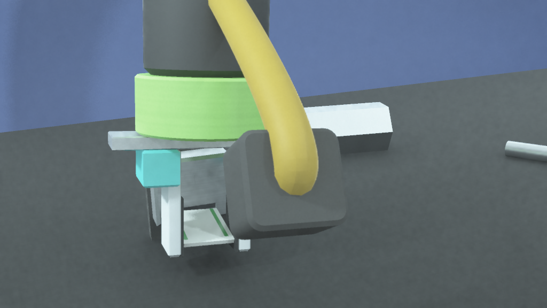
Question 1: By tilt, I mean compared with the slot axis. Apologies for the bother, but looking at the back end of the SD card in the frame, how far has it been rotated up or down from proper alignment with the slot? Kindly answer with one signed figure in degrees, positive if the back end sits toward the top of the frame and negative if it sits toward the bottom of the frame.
-7.4°

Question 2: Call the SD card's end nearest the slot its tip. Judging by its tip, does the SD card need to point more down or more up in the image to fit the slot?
down

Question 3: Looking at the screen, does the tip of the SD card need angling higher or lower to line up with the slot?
Lower

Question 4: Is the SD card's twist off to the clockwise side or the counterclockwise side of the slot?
clockwise

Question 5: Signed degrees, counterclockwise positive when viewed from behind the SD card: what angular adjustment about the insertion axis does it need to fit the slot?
+5.4

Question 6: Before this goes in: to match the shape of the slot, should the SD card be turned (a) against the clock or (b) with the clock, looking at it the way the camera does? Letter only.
a
